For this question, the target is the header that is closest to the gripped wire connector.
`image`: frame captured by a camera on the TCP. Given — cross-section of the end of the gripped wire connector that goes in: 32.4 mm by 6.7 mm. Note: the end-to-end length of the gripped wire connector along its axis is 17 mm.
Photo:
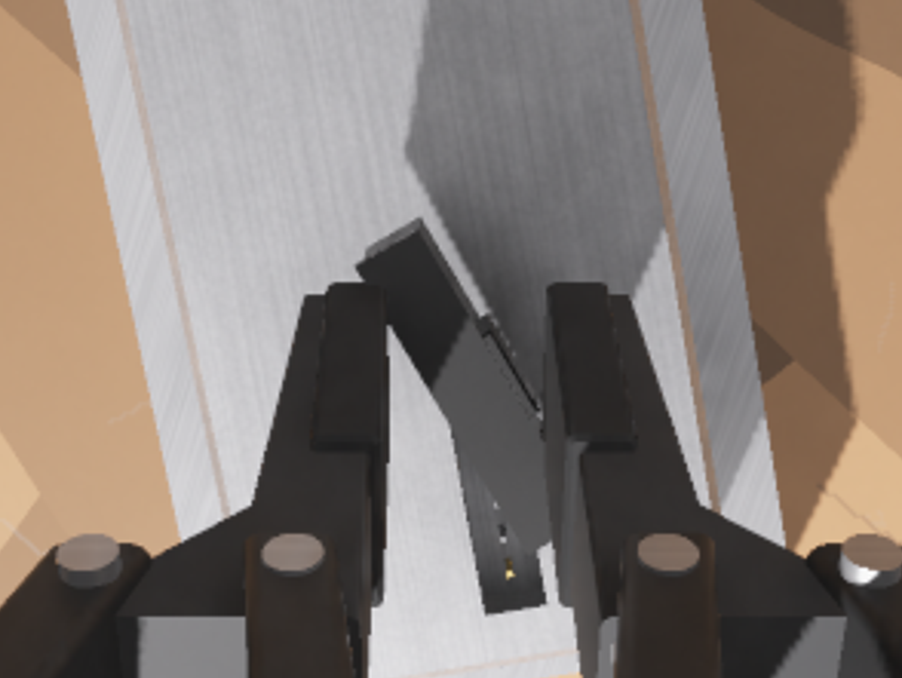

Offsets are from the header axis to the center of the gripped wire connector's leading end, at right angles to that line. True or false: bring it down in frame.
True

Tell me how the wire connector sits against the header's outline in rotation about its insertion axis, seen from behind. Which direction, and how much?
Counterclockwise, 20 degrees

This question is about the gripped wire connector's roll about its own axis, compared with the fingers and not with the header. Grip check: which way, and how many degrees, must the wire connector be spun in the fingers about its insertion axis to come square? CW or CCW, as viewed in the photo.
CW 30°

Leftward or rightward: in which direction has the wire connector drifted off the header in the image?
Leftward

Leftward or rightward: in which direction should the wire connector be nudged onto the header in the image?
Rightward

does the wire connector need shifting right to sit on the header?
yes
